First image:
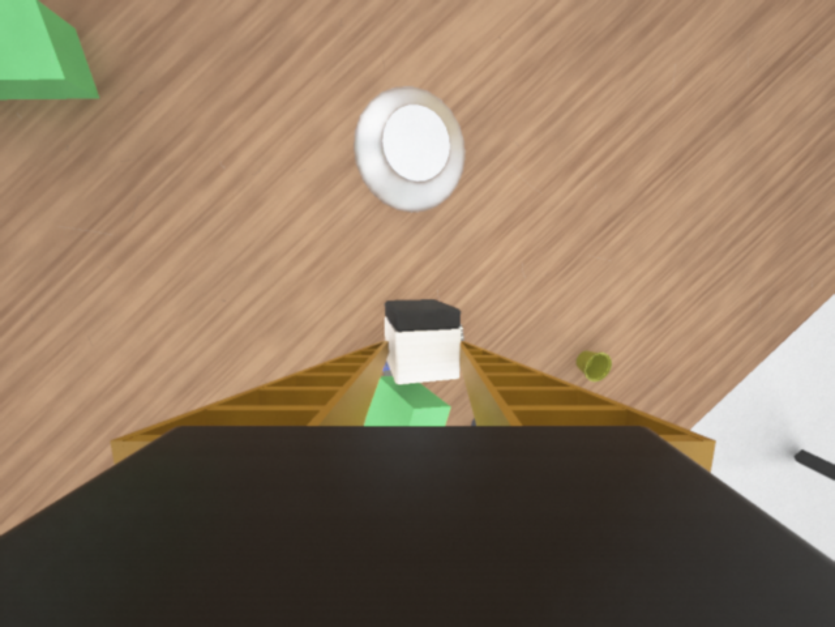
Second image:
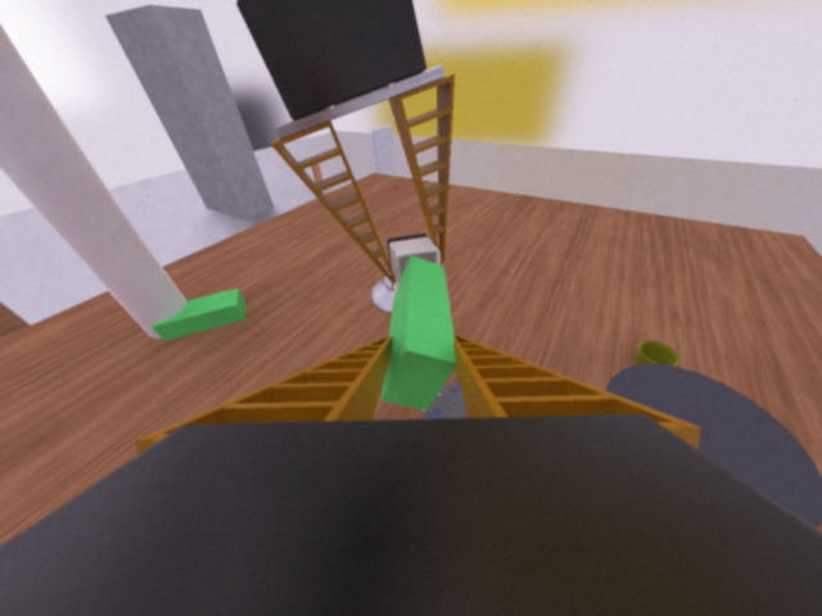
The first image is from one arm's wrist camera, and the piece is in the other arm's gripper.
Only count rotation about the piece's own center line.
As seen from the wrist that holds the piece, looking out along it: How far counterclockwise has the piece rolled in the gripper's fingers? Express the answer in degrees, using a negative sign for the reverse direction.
-22
